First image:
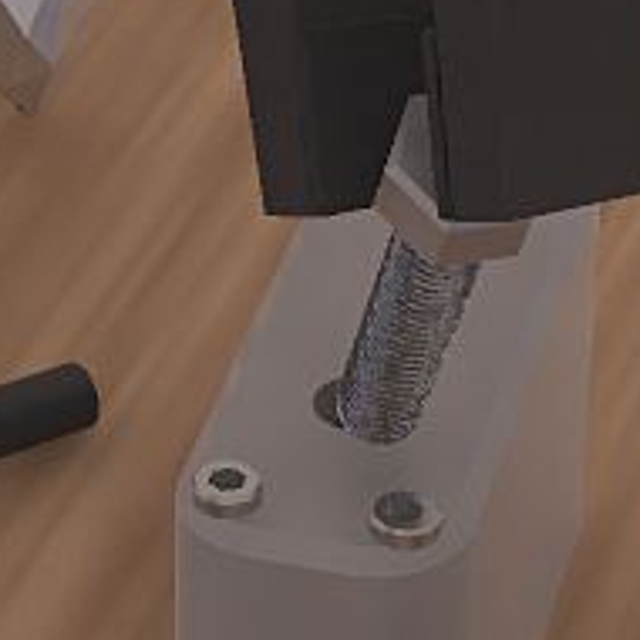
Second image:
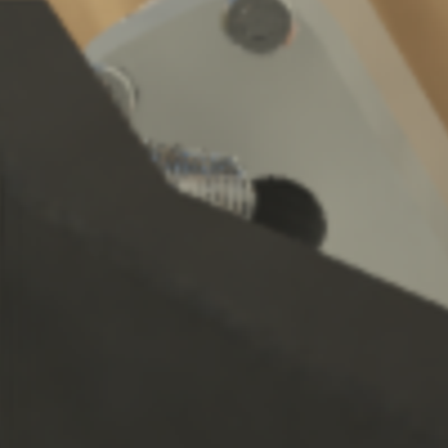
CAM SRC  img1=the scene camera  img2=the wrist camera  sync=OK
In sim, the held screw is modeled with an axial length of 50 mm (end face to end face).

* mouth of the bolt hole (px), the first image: (358, 403)
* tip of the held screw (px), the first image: (377, 406)
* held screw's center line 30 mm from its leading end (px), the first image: (431, 263)
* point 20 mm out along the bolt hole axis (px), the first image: (364, 222)
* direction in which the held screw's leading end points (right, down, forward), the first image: [-0.10, 0.45, 0.89]
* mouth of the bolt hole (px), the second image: (276, 222)
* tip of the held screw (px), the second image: (216, 197)
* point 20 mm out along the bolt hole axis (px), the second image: (253, 295)
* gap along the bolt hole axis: 3 mm
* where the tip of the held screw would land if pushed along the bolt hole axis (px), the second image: (221, 187)
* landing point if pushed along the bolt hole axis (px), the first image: (376, 438)
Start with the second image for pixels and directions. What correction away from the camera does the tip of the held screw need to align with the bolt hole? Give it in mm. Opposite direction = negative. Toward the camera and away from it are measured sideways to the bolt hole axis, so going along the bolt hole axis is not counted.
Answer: 1
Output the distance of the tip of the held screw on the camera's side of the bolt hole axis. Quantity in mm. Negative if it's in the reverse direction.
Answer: 1
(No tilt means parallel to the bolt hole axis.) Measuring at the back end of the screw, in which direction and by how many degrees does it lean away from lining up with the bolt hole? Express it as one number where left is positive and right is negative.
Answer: +30°
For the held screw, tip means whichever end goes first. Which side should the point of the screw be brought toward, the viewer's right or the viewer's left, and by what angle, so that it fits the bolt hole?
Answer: The viewer's left, 30°
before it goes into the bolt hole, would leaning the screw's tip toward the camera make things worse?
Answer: no
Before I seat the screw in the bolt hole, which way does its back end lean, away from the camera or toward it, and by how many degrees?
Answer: Toward the camera, by 7 degrees.
